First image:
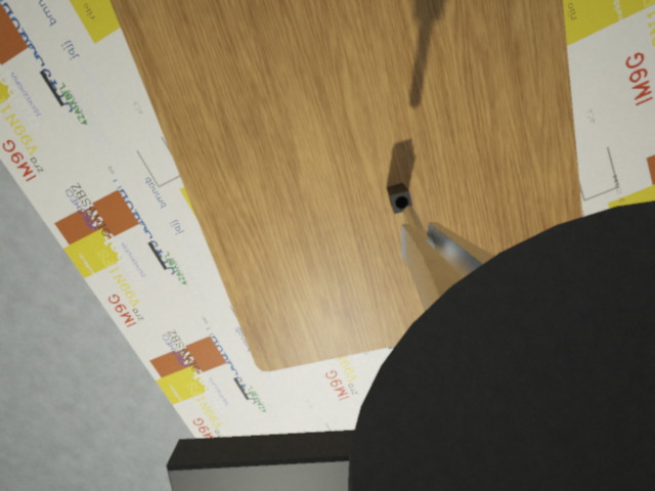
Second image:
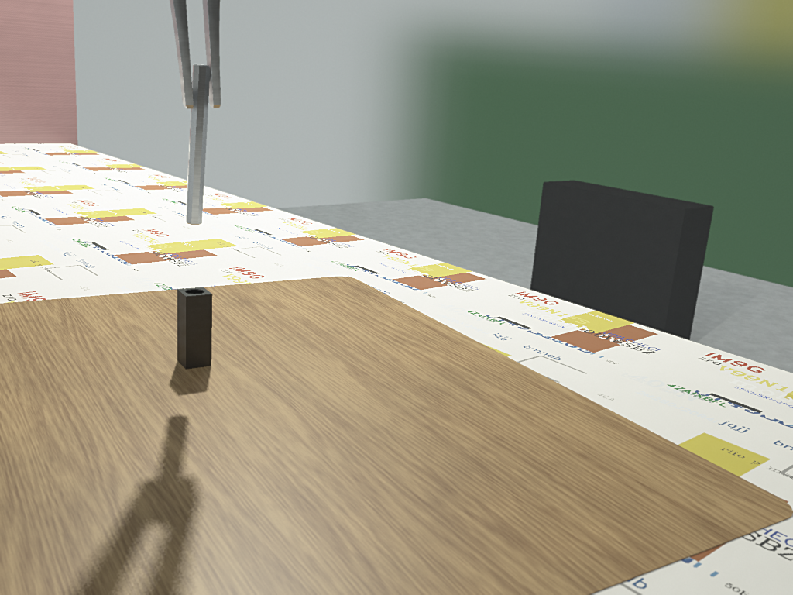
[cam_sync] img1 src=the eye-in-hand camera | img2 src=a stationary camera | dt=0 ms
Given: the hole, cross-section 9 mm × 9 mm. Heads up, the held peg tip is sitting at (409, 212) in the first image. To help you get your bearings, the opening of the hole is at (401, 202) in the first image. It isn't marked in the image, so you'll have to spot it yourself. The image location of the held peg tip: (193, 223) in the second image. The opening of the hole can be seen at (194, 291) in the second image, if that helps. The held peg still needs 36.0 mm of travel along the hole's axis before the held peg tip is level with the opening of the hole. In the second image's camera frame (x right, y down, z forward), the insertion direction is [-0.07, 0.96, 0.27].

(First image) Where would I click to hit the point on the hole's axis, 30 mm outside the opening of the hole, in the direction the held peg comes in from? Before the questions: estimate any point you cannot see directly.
(407, 211)
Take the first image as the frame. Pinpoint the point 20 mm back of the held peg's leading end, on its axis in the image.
(412, 219)
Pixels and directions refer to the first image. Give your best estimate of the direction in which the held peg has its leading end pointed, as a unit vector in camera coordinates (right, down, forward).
[0.12, -0.29, 0.95]
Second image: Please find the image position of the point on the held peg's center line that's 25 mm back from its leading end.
(196, 173)
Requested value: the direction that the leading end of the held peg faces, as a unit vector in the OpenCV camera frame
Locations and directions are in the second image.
[-0.12, 0.95, 0.27]
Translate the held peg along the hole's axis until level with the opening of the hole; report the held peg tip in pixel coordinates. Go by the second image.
(193, 292)
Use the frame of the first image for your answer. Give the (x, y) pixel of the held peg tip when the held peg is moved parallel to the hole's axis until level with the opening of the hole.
(403, 201)
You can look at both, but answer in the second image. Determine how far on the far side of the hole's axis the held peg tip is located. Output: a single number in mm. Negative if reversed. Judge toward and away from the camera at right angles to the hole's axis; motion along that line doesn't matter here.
-1.1
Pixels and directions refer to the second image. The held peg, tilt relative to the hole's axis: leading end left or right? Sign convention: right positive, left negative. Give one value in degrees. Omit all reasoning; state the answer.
-3
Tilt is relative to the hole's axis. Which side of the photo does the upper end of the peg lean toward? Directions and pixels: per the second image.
The right.
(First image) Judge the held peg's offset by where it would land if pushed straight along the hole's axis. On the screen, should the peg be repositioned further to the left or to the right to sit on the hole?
It should be repositioned further to the left.
